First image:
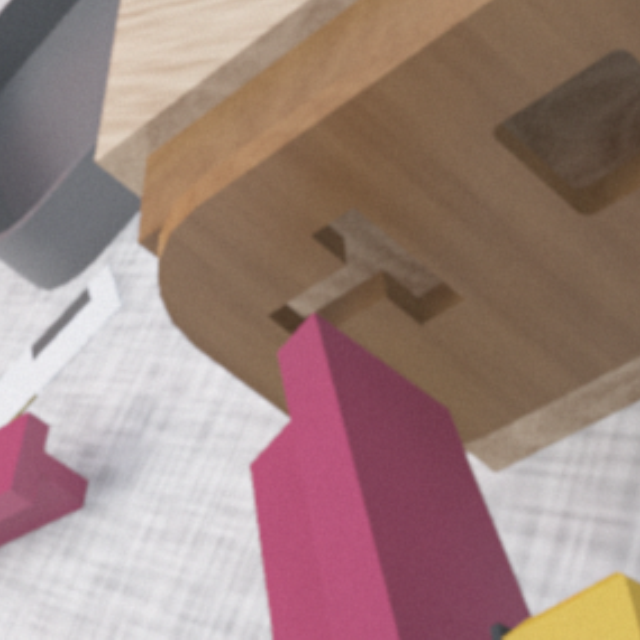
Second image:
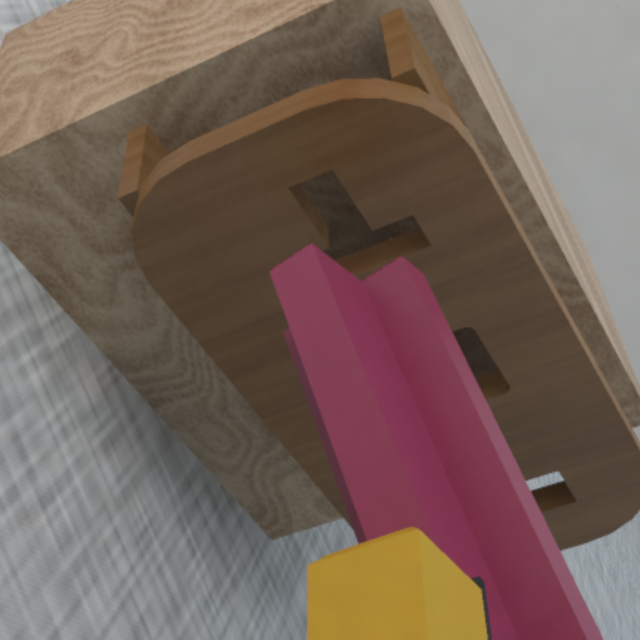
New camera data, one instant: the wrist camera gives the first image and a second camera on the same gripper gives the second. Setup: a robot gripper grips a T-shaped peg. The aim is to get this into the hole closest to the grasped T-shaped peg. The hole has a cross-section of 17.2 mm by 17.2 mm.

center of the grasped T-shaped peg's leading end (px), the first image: (325, 418)
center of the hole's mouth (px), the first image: (346, 293)
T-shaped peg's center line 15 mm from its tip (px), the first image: (348, 514)
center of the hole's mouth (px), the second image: (341, 225)
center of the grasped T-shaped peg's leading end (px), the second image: (327, 281)
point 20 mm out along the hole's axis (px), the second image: (353, 346)
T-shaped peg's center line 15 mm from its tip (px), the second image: (374, 397)
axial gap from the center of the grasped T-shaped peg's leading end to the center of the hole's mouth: 14 mm
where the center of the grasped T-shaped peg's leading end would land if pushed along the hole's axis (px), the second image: (321, 204)
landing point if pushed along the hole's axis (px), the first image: (320, 315)
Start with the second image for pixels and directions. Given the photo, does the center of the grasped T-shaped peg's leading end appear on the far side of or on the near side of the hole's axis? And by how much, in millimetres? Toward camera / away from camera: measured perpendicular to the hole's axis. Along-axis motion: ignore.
4 mm to the near side
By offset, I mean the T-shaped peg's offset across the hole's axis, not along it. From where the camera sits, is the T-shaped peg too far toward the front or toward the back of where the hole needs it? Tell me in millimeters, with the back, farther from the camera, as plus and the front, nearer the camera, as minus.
-4 mm
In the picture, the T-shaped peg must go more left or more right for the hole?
More right
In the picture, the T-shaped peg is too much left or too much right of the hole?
Too much left
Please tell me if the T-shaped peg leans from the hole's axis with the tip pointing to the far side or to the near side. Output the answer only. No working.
near side
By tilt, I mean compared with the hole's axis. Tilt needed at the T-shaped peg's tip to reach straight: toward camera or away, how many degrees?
Away, 12°
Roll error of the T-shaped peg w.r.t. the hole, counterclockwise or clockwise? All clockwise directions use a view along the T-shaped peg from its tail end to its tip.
counterclockwise
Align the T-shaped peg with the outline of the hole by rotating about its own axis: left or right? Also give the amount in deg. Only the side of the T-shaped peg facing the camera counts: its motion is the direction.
7° right
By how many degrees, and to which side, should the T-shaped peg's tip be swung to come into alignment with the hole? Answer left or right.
15 degrees, right
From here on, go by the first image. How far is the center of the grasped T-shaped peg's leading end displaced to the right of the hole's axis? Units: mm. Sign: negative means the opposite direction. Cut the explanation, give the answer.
-3
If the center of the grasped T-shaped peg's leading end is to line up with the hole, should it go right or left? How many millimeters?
3 mm right
